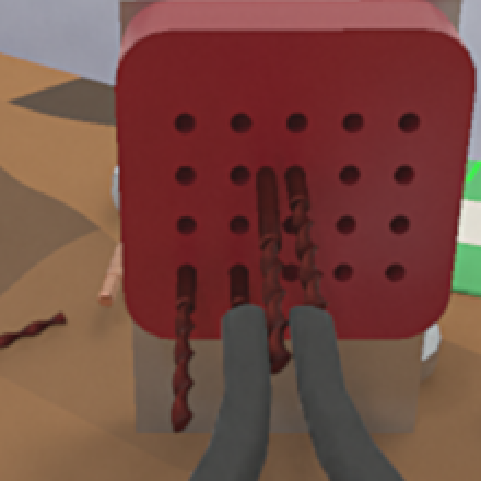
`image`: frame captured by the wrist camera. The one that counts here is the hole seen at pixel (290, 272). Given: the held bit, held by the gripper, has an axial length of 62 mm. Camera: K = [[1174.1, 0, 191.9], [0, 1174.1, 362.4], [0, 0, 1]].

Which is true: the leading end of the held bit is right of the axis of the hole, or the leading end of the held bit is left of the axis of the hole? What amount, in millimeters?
2.2 mm left
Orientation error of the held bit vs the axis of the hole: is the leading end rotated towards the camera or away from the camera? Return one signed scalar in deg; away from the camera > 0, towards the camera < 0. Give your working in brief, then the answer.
If it were straight, the held bit would be seen about 23° from end-on
It's seen about 22° from end-on
Its rear end leans 23 - 22 = 1° towards the camera, so its leading end points away from the camera
Final answer: 1
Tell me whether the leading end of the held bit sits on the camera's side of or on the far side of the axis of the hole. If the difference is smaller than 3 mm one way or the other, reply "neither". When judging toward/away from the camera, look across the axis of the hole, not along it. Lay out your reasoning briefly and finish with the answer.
Leading end at [265, 175], hole at [290, 272]
Gap along the axis ≈ 0.2 mm
Pushed straight in, it lands at [265, 174]
Its miss has a component of 100.6 px towards the camera
Scale that way ≈ 5.37 px/mm
Offset = 100.6 / 5.37 = 18.7 mm
Final answer: Camera's side
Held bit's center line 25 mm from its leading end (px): [270, 238]
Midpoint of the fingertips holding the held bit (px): [276, 315]
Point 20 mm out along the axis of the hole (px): [298, 330]
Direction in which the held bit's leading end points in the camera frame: [0.03, -0.51, 0.86]
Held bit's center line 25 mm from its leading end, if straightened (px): [272, 241]
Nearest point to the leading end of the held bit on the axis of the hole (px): [291, 273]
